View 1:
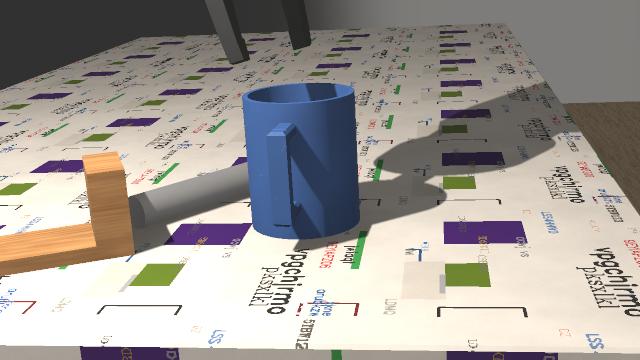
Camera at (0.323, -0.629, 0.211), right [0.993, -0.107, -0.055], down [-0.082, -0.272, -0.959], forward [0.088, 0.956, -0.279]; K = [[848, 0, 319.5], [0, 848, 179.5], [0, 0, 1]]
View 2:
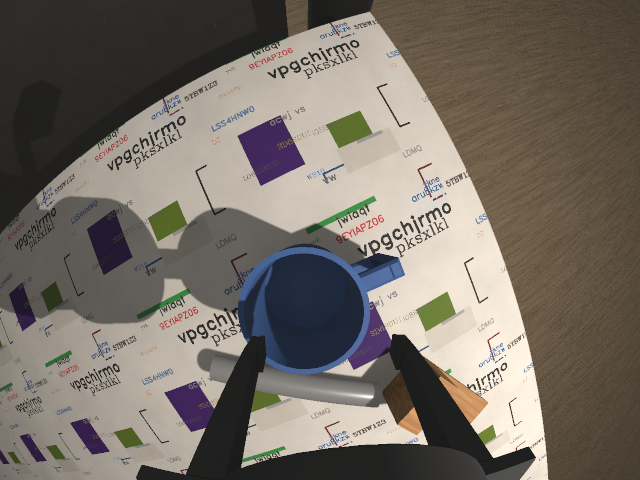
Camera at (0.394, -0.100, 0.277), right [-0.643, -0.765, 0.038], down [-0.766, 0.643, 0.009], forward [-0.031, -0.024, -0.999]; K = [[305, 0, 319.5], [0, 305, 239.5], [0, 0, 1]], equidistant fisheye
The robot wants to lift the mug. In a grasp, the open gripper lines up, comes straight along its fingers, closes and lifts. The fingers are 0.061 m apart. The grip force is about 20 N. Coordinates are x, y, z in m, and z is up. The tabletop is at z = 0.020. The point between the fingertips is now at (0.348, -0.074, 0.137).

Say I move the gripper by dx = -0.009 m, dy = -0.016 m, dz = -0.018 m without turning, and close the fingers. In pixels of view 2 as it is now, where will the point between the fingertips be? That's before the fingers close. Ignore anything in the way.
(360, 327)

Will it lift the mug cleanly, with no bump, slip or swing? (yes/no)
no
